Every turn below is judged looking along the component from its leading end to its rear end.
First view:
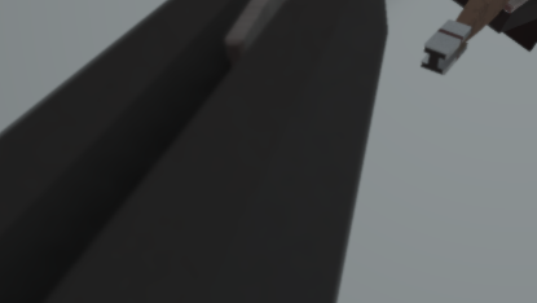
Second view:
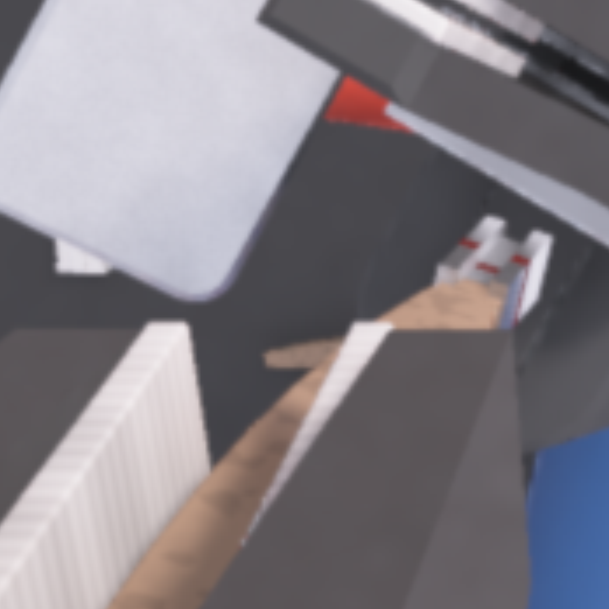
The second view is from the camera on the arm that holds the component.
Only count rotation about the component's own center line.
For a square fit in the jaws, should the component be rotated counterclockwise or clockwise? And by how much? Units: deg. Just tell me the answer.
16° clockwise
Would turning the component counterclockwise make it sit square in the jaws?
No
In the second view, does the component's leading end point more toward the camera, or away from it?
Away
